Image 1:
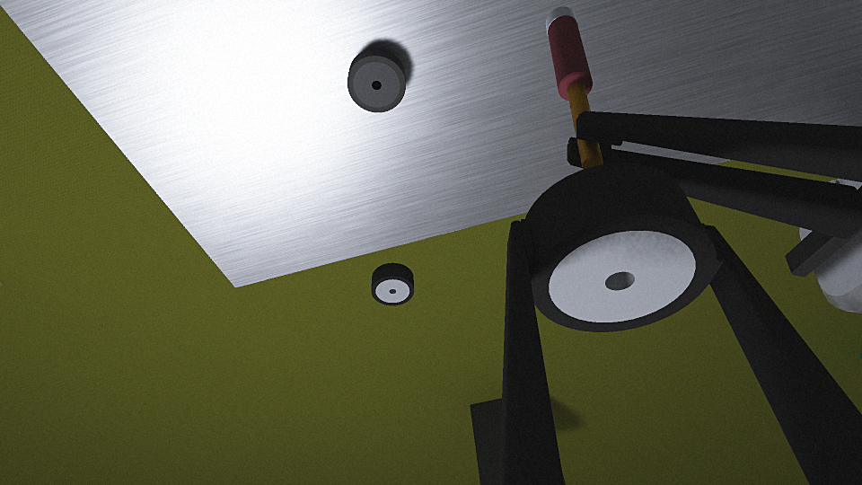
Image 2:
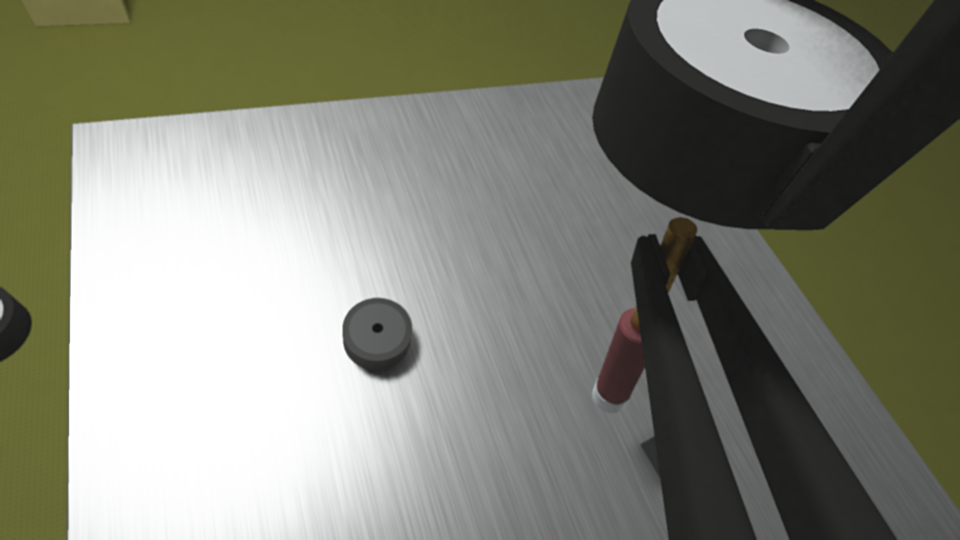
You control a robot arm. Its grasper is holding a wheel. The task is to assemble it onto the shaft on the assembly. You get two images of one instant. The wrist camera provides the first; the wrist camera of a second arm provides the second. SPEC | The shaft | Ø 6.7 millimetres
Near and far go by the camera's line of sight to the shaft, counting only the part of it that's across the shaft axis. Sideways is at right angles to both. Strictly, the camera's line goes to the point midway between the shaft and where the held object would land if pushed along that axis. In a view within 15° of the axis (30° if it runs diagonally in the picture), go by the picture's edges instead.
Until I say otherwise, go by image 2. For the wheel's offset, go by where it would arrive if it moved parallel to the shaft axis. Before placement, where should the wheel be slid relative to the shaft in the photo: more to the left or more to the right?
It should be slid more to the right.
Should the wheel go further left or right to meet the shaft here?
right
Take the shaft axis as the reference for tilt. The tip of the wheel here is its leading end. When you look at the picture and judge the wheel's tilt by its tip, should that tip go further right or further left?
The tip should go further right.
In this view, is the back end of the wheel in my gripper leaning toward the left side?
No
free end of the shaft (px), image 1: x=593, y=166
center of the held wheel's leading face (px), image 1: x=601, y=226
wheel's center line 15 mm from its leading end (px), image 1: x=613, y=263
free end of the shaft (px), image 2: x=684, y=224
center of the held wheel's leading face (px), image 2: x=706, y=142
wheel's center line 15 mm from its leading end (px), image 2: x=746, y=75
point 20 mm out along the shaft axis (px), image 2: x=712, y=158
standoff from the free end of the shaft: 23.7 mm
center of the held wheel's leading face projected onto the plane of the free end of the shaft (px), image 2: x=673, y=223
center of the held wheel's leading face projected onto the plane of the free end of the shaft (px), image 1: x=589, y=171
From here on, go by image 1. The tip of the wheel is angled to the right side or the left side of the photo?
It is angled to the left side.
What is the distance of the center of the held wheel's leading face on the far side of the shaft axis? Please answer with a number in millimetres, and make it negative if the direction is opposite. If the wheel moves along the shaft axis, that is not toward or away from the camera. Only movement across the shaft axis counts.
1.9
